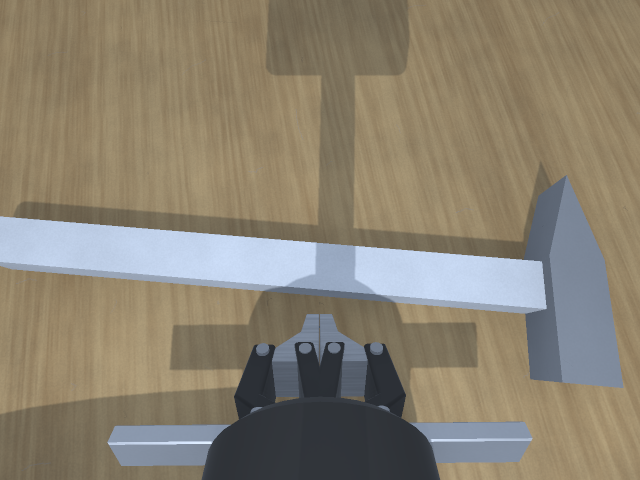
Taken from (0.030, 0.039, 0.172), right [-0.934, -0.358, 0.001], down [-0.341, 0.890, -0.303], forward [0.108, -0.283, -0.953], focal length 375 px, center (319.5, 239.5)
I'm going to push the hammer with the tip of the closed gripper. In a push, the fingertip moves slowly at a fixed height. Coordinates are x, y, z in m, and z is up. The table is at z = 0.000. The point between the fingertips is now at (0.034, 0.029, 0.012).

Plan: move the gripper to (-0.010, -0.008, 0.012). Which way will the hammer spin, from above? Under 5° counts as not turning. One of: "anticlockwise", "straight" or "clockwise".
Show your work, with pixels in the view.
The push goes from (319, 331) to (445, 288).
In the view, it goes mostly right.
The center of mass is at (515, 291).
The push's line passes above the center of mass.
Pushing right, above the center of mass, turns it clockwise.
Answer: clockwise

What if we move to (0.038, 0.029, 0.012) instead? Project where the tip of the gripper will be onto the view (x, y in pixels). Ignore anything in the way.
(311, 328)
